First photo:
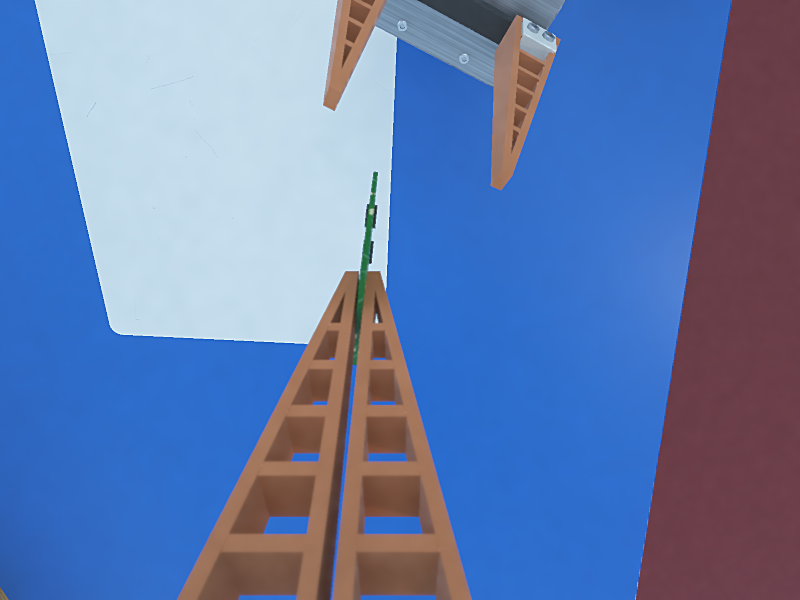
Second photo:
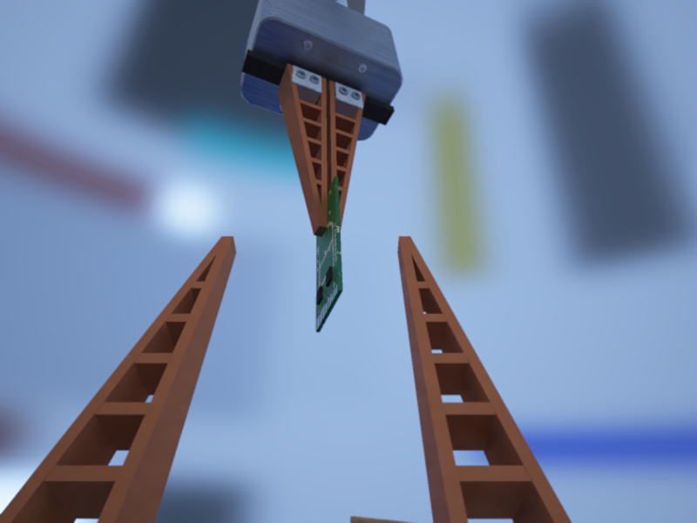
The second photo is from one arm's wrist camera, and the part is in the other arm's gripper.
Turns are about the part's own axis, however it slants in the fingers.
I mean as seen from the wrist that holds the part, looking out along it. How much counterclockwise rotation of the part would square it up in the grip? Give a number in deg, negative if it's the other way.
7

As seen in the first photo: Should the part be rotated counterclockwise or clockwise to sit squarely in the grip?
counterclockwise

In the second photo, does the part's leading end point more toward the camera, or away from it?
toward

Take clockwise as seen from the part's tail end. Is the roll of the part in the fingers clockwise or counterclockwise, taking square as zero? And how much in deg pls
7 degrees clockwise
